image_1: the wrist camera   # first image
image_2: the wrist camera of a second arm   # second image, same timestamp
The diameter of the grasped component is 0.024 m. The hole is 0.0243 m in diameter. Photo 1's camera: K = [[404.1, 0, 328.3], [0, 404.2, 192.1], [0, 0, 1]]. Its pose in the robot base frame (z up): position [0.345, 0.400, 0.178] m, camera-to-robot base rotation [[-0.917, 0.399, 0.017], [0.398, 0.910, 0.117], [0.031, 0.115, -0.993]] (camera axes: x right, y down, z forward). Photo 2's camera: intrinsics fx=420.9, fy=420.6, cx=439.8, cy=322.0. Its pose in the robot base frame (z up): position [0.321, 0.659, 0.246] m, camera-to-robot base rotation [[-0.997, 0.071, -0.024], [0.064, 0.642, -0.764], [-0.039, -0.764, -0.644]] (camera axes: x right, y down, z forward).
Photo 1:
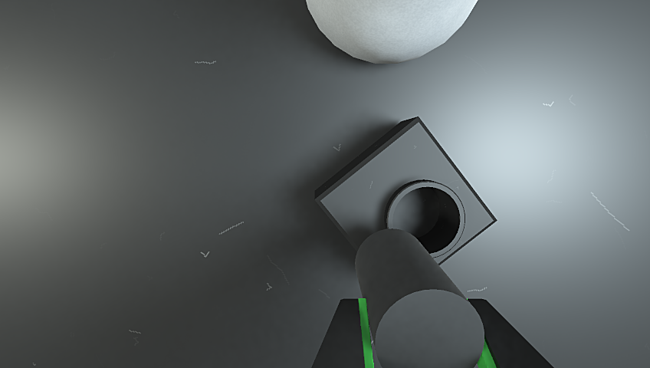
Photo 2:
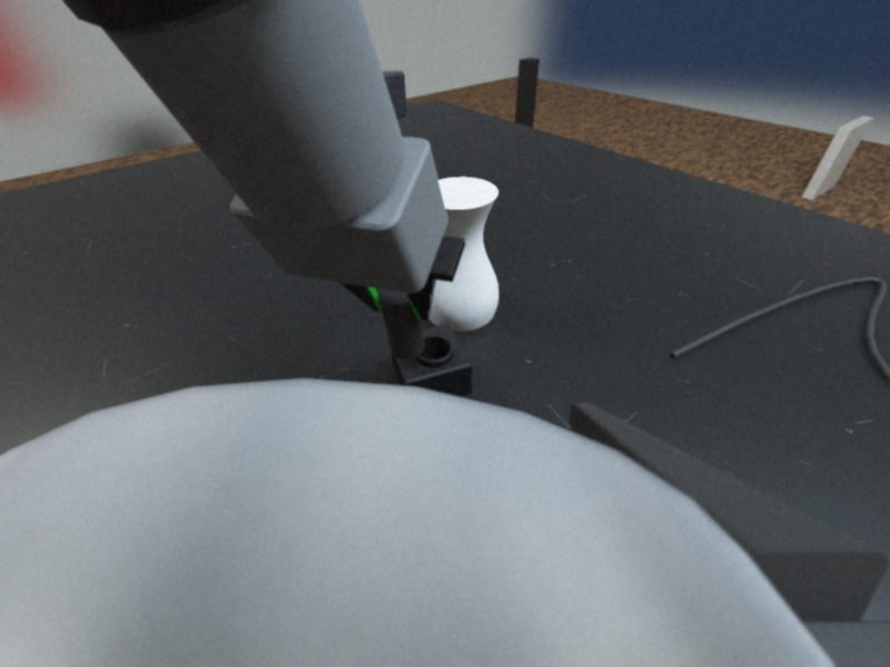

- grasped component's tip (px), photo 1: (390, 263)
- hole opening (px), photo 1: (426, 220)
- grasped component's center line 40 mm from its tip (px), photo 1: (420, 321)
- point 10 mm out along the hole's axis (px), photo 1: (434, 226)
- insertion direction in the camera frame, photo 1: [-0.03, -0.11, 0.99]
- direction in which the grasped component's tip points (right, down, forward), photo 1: [-0.03, -0.18, 0.98]
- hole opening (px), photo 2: (433, 347)
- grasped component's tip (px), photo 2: (407, 346)
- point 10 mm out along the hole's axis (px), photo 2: (433, 337)
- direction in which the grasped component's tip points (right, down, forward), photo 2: [0.07, 0.72, 0.69]
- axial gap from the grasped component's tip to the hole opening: 8.8 mm
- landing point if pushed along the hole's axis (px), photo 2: (408, 355)
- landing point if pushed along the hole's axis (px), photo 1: (386, 256)
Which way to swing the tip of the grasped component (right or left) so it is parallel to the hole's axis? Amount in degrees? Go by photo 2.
left, 2°
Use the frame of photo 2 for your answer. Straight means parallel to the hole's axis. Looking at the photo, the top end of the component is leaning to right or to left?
left
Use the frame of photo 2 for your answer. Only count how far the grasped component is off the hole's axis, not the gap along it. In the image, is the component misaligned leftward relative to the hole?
Yes
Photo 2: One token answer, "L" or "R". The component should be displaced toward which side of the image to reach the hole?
R
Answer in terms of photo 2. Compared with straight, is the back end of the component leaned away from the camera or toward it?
Toward the camera
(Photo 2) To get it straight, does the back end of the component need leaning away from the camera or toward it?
Away from the camera
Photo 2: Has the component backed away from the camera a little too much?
No
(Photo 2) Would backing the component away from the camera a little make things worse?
No
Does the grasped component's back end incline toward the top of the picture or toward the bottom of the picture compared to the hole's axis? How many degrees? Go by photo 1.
down, 4°
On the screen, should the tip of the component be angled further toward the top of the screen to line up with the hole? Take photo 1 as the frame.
No
